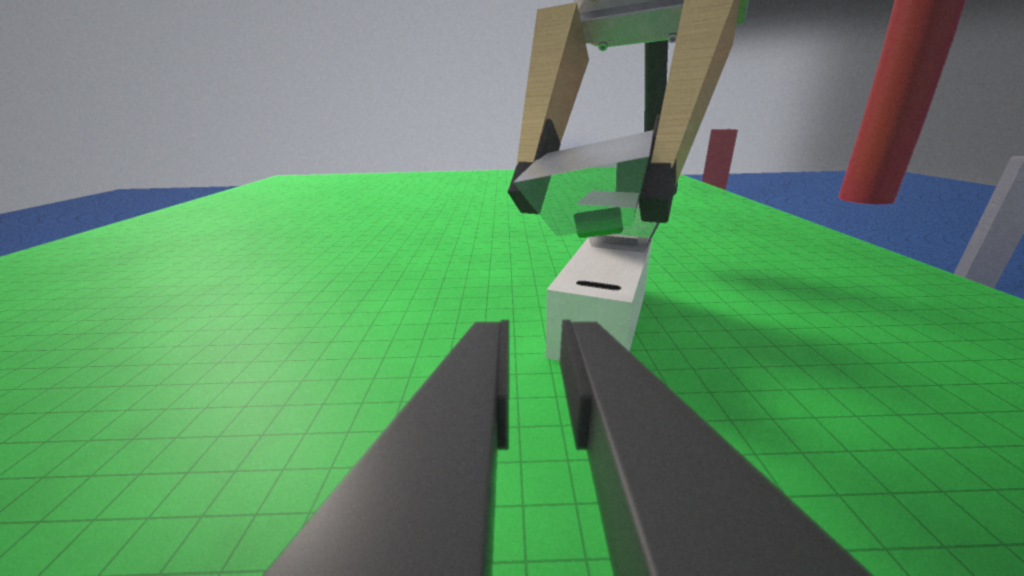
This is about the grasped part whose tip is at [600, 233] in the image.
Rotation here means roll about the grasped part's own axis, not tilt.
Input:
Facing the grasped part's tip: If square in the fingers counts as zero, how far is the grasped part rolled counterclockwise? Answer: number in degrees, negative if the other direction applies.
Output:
-7.7

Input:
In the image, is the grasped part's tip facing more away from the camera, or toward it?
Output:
Away
